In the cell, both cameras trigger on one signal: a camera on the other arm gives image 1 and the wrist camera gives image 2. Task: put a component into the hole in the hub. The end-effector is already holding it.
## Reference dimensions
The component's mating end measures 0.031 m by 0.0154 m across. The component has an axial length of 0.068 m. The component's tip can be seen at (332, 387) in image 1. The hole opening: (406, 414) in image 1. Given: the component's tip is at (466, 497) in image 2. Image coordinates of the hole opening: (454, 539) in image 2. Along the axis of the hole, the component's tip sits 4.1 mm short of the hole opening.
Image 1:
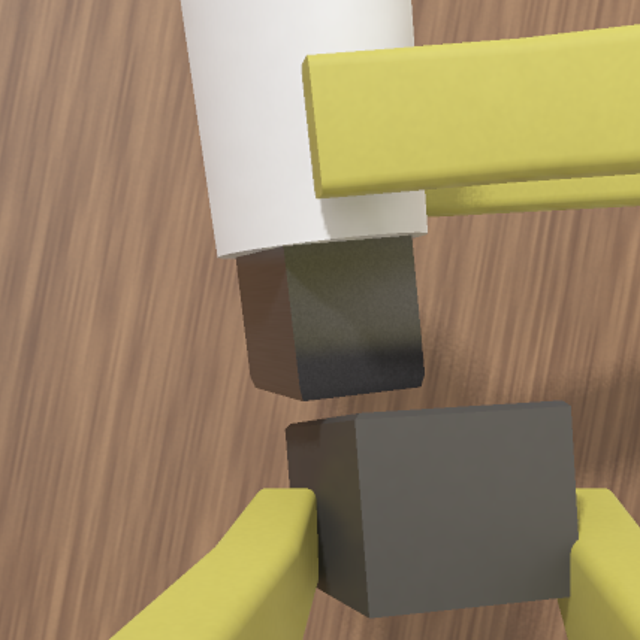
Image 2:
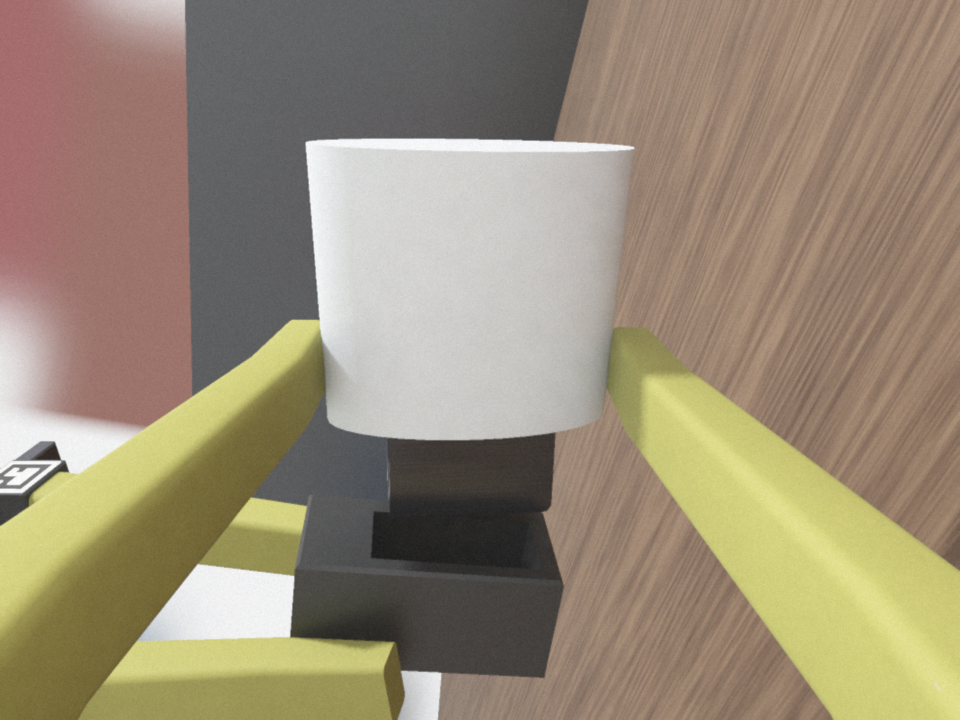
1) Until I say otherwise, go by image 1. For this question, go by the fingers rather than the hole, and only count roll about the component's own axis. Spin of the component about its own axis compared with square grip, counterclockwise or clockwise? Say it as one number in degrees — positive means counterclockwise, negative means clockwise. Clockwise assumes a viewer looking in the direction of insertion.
8

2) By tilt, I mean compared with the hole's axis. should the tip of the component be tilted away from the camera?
no

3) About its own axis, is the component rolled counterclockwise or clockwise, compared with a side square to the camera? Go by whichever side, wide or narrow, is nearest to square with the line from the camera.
Counterclockwise

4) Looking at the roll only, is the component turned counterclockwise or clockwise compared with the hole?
Counterclockwise

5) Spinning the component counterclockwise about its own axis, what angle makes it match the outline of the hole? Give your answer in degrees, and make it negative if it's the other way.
-3

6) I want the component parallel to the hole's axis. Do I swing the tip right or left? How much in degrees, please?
Left, 2 degrees

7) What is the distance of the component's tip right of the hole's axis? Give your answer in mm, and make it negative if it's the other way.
-9

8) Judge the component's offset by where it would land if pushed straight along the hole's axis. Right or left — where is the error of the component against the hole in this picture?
Left
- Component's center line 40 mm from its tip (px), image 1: (296, 63)
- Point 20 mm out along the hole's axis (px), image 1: (395, 258)
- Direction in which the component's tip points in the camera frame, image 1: [0.09, 0.97, 0.21]
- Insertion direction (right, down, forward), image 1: [0.07, 0.99, 0.08]
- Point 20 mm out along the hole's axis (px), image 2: (468, 447)
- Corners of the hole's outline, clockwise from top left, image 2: (373, 511), (528, 522), (540, 569), (370, 558)
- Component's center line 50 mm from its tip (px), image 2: (471, 249)
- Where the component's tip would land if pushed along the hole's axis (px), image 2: (463, 514)
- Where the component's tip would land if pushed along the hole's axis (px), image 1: (334, 419)

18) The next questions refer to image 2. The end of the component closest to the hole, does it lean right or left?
It leans right.

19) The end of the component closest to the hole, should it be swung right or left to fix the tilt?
It should be swung left.

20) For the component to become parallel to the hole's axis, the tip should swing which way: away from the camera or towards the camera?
Away
